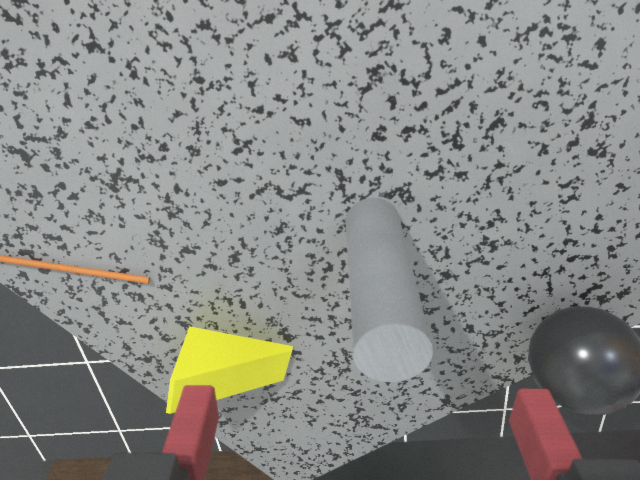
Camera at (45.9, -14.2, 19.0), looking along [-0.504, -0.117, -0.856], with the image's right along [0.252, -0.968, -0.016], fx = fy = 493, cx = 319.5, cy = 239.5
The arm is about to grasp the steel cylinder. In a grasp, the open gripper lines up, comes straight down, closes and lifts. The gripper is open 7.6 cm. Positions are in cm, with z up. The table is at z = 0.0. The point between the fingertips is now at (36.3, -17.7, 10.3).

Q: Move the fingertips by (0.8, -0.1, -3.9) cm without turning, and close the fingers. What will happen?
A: A finger catches its edge, and pushes it aside.

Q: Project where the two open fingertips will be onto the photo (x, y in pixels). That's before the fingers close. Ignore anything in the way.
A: (247, 287) and (488, 289)

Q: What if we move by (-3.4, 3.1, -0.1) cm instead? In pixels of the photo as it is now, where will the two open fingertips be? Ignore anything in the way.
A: (96, 456) and (359, 460)

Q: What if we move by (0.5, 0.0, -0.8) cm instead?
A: (226, 364) and (511, 368)
